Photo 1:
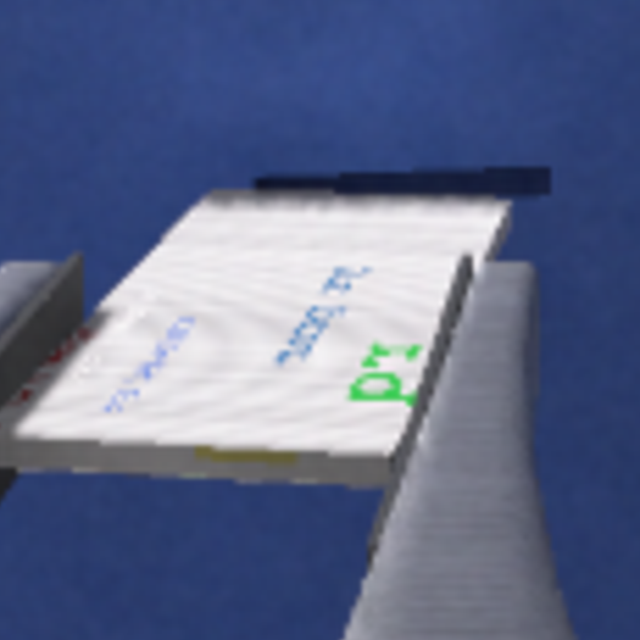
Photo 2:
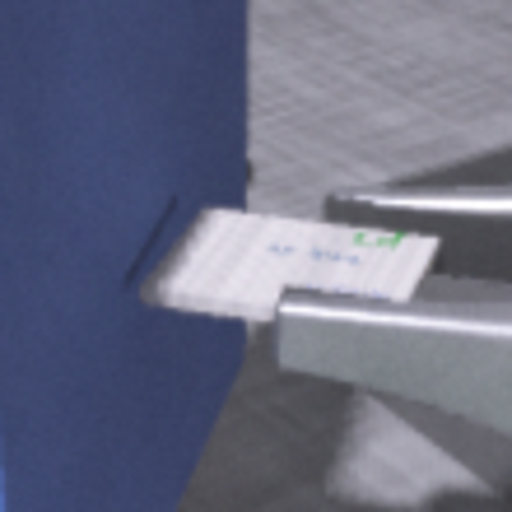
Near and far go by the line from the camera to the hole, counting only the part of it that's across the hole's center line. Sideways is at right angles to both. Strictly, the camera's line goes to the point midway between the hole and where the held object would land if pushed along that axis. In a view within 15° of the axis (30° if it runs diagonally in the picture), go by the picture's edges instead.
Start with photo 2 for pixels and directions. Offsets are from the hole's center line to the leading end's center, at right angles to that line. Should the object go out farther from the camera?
Yes
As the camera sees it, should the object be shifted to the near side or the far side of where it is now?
the far side
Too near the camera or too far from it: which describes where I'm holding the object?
Too near the camera.
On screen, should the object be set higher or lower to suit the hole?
higher
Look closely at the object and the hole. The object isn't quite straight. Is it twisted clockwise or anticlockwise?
clockwise
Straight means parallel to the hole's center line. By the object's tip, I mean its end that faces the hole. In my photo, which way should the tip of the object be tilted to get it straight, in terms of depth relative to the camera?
Toward the camera
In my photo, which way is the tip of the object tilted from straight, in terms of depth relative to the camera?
Away from the camera
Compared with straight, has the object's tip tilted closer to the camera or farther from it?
Farther from the camera.
